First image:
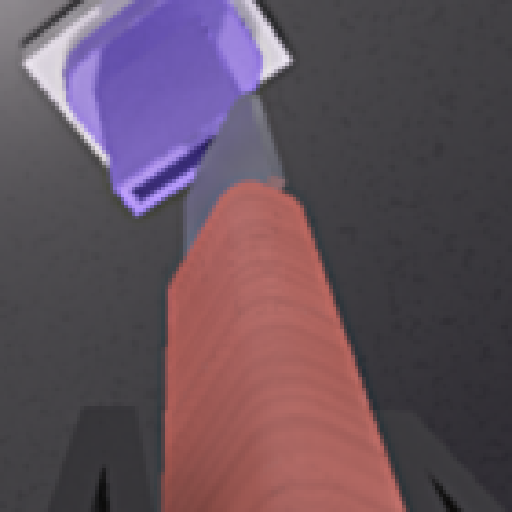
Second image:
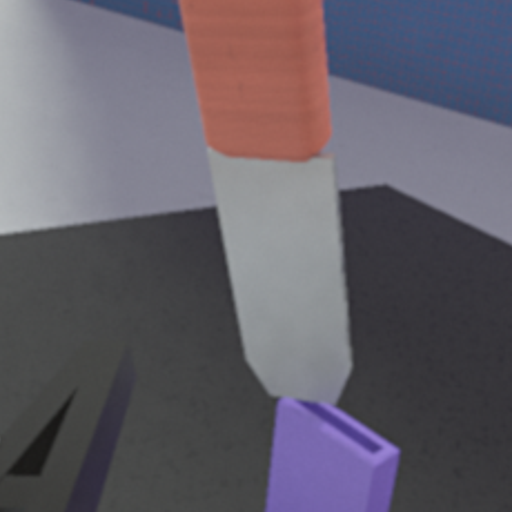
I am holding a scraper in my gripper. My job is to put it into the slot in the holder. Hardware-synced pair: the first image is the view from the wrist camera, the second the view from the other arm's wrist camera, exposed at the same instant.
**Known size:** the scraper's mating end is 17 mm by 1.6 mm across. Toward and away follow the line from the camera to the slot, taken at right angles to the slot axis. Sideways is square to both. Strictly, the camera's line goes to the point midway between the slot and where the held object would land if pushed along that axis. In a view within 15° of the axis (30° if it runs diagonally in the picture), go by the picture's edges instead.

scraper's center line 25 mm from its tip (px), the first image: [225, 189]
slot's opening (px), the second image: [337, 423]
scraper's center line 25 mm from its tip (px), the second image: [286, 276]
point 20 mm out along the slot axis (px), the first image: [211, 237]
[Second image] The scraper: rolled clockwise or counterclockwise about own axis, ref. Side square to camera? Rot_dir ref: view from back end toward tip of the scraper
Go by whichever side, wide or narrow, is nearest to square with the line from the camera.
clockwise
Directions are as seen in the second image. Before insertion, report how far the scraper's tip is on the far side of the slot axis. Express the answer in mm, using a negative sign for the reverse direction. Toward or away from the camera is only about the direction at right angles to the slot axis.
+2
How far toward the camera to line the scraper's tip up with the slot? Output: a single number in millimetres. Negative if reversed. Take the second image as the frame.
+2
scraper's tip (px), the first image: [218, 135]
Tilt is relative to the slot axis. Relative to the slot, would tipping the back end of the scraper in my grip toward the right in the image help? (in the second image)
Yes
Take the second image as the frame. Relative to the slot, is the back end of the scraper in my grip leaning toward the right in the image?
No
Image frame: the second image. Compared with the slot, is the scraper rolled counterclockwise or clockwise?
counterclockwise
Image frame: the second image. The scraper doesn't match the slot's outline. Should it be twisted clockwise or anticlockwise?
clockwise
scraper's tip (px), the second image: [303, 398]
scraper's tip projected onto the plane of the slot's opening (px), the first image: [215, 128]
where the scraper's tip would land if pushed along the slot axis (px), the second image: [301, 409]
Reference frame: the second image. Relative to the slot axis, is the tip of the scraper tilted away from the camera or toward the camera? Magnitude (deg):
away, 13 deg
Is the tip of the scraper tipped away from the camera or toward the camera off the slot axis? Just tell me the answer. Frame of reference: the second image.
away
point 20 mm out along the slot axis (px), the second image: [353, 315]
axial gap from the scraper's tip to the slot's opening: 2 mm
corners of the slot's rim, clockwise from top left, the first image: [129, 190], [235, 120], [245, 134], [140, 203]
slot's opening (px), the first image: [186, 163]
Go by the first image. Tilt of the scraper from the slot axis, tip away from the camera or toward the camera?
away
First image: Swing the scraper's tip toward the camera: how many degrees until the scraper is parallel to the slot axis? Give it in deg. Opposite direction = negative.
+15
